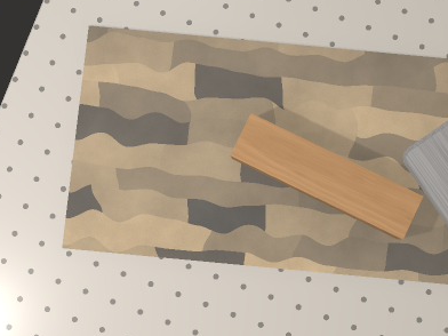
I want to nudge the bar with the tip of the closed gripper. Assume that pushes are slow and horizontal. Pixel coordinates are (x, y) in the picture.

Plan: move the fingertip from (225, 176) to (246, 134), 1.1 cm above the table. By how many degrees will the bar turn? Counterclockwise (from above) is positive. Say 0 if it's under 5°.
-18

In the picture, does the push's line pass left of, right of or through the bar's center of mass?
Left of it

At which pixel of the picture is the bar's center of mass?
(325, 177)

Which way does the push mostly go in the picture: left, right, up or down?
up
